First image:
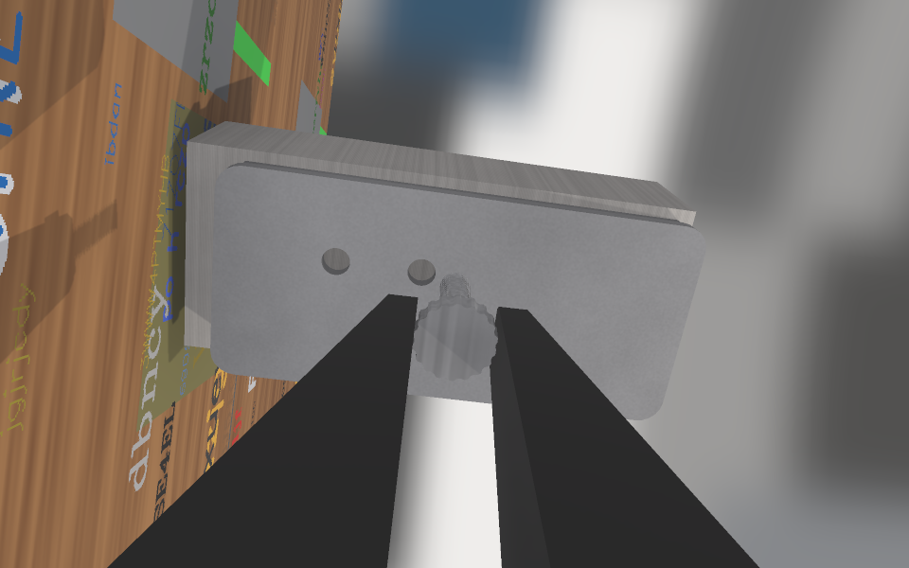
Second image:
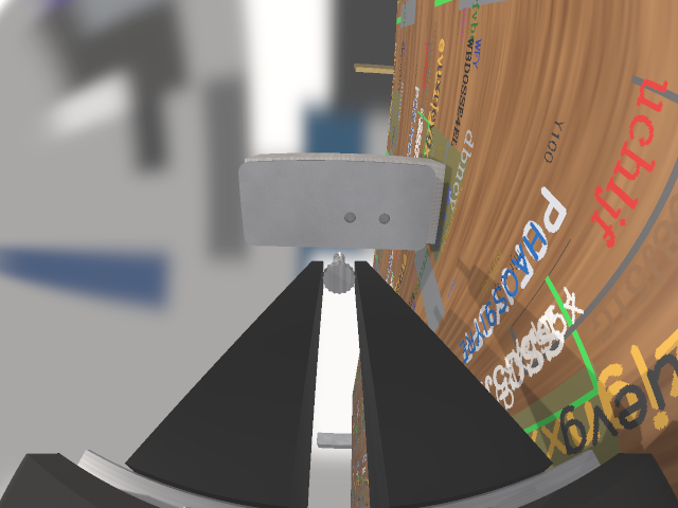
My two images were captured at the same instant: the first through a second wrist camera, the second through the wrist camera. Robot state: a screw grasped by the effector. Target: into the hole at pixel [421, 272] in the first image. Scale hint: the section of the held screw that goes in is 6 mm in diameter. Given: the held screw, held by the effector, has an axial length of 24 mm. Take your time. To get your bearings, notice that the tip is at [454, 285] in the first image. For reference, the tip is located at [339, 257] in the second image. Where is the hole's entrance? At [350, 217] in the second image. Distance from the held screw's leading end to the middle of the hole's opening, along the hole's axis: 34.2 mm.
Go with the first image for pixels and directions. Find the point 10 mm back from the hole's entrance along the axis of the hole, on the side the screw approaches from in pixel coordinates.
[420, 287]
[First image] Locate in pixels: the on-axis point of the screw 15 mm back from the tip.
[454, 319]
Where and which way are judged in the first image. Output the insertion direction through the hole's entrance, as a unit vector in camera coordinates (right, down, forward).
[-0.03, -0.36, 0.93]
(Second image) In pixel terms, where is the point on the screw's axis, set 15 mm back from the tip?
[339, 270]
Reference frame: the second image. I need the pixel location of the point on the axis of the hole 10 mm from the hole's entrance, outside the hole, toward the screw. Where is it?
[350, 222]
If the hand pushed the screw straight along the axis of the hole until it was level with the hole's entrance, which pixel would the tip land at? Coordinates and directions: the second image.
[340, 233]
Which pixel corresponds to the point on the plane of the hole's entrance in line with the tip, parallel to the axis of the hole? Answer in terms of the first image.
[450, 235]
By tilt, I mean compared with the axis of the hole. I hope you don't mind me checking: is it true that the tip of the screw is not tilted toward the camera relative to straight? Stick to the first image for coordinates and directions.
No
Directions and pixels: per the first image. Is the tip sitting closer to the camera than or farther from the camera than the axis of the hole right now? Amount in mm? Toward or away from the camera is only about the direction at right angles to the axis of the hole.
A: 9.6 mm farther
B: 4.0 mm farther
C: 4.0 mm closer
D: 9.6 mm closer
D
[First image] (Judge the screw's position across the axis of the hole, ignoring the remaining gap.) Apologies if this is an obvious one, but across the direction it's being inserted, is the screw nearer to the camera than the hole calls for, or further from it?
nearer
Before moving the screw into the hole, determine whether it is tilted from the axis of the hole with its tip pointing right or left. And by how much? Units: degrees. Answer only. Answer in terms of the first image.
2 deg right
